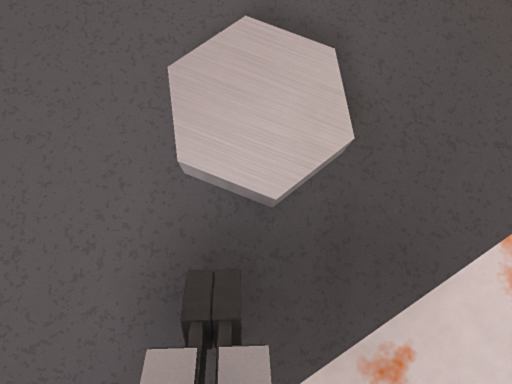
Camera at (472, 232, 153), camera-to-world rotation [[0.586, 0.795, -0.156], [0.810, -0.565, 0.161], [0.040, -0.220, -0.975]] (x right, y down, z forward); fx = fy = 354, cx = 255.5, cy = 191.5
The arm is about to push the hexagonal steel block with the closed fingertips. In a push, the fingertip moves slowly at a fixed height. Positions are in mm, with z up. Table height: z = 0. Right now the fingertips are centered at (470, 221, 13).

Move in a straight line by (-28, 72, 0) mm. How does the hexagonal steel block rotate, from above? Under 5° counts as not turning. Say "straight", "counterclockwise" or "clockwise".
counterclockwise

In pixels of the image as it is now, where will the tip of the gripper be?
(319, 127)

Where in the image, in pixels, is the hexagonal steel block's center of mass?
(258, 111)
